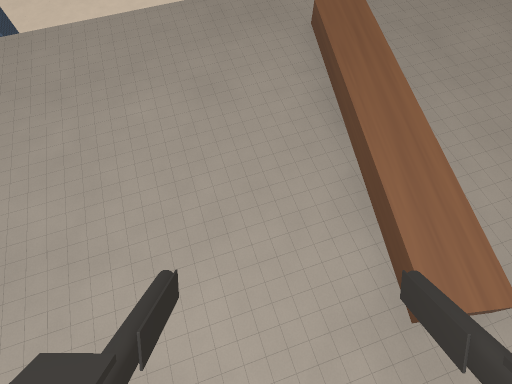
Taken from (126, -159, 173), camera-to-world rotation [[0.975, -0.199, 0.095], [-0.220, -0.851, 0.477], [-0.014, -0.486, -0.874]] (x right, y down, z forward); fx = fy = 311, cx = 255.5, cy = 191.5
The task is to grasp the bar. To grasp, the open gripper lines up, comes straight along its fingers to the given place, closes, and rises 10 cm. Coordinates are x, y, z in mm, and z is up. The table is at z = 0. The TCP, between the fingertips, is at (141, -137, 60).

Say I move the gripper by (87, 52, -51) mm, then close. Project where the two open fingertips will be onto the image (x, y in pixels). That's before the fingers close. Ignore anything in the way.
(332, 185) and (464, 185)

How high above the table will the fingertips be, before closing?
9 mm

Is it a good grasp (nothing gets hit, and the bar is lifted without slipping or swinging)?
Yes.

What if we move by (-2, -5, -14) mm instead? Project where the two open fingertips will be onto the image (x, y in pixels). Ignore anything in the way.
(183, 305) and (388, 306)

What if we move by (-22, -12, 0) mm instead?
(115, 335) and (354, 336)

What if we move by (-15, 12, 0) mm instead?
(134, 260) and (348, 260)

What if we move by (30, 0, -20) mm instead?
(260, 277) and (448, 278)
